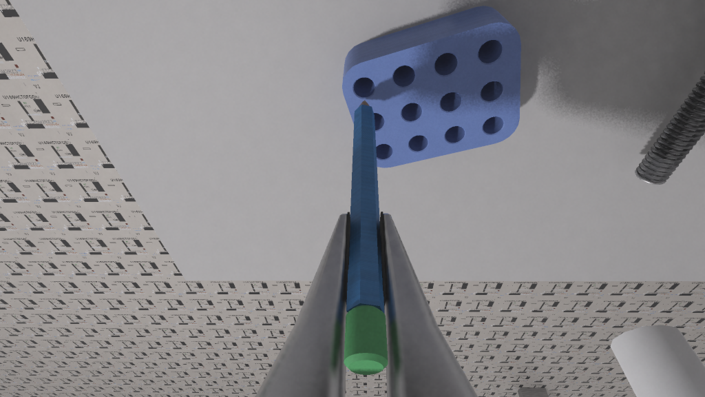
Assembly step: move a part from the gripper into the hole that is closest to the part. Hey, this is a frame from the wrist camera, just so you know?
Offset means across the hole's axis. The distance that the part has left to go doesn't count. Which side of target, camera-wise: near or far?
Far.
